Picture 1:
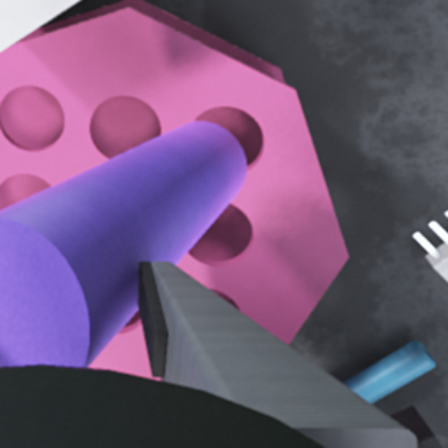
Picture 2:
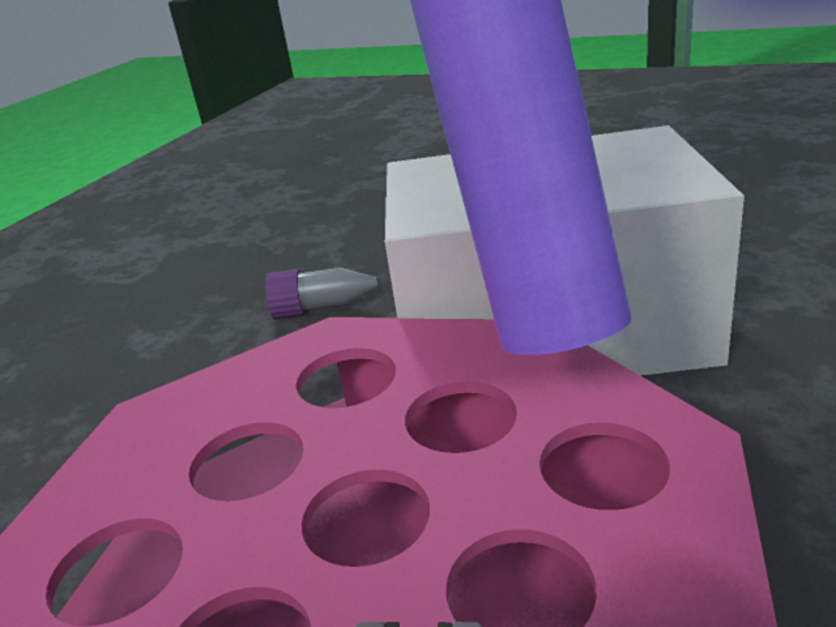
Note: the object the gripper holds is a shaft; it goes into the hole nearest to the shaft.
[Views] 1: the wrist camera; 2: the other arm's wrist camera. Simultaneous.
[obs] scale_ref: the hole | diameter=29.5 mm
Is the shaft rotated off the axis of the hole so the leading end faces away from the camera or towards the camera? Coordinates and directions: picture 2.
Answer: towards
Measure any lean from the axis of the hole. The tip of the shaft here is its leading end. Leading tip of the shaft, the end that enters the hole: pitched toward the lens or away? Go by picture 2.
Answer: Toward the lens
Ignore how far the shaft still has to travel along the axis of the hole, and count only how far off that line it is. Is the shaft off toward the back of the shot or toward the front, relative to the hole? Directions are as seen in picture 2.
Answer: Toward the back
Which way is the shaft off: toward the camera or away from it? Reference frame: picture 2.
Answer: Away from the camera, 7 mm.
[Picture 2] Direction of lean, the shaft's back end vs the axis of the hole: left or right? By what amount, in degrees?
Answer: 12 degrees left
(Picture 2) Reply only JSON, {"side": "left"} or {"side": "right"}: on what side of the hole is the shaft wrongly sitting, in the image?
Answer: {"side": "left"}
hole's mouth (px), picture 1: (225, 141)
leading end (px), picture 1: (203, 163)
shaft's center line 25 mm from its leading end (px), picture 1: (183, 178)
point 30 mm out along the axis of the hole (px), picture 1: (232, 173)
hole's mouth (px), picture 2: (603, 463)
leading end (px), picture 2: (565, 330)
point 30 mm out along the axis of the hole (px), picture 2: (603, 357)
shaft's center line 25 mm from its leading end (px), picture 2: (538, 221)
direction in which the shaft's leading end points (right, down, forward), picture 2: [0.27, 0.94, 0.21]
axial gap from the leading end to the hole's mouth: 32 mm
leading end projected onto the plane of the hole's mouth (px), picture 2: (568, 441)
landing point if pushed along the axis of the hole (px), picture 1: (199, 131)
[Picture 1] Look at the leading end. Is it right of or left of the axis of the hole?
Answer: left
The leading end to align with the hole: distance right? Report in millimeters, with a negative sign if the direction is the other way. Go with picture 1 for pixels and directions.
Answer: 9
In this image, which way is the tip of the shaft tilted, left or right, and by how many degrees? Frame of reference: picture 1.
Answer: Right, 14 degrees
